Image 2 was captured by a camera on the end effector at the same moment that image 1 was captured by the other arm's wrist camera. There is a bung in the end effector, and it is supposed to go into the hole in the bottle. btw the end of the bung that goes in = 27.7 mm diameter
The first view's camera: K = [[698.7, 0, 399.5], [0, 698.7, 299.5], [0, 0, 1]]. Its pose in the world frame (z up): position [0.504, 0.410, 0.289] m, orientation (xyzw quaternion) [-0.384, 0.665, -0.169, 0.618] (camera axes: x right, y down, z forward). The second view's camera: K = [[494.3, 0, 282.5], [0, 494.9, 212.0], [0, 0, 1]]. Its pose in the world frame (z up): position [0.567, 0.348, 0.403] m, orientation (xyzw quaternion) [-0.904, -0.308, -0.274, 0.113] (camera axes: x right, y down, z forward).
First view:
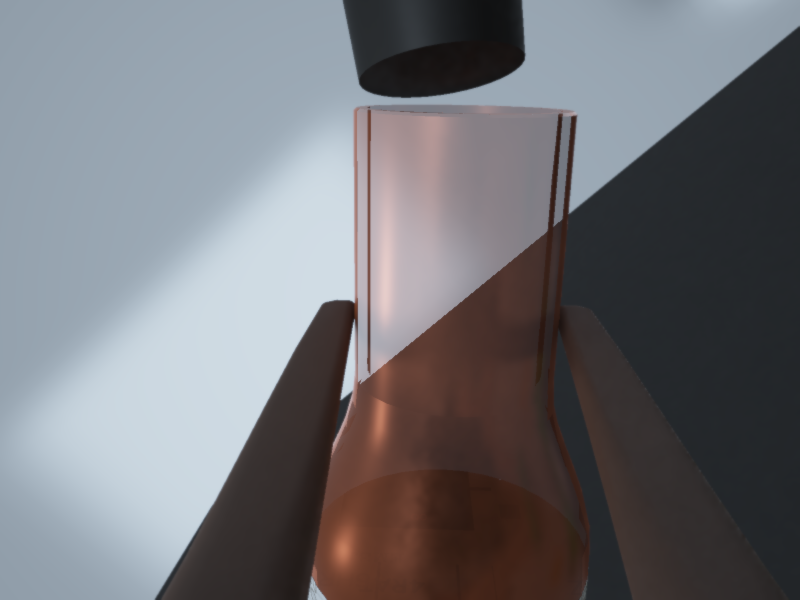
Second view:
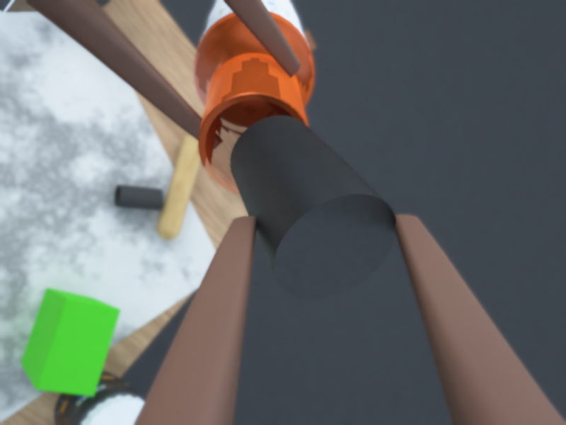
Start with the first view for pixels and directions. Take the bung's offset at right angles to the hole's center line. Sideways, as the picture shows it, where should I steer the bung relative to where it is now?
Further right
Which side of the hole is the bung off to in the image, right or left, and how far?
Left, 3.5 mm
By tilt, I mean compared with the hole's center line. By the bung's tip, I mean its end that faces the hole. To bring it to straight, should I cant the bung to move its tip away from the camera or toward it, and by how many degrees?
Tip away from the camera, 16°
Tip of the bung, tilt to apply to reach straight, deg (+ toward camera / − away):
-16°
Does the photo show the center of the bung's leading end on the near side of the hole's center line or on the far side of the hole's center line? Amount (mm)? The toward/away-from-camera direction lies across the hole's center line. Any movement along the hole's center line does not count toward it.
Far side, 3.6 mm
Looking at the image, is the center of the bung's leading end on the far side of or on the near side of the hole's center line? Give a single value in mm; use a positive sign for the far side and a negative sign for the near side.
3.6
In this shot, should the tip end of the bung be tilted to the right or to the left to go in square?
It should be tilted to the left.
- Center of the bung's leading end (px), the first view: (441, 72)
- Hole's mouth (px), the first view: (464, 108)
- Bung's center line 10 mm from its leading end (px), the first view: (432, 5)
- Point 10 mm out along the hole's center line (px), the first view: (467, 35)
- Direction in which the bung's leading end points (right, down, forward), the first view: [0.13, 0.99, 0.01]
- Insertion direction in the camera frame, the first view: [-0.01, 0.95, 0.30]
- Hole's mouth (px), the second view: (255, 148)
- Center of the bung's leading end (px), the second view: (273, 156)
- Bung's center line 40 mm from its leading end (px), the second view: (335, 248)
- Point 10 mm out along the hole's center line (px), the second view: (255, 163)
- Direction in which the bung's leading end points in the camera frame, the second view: [-0.35, -0.58, 0.73]
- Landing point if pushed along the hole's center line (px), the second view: (272, 149)
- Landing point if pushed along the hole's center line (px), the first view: (440, 107)
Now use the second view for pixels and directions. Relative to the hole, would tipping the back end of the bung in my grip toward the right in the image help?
No
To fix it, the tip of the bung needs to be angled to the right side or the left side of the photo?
It needs to be angled to the right side.
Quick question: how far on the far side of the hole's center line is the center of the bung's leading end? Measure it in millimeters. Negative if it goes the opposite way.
0.6
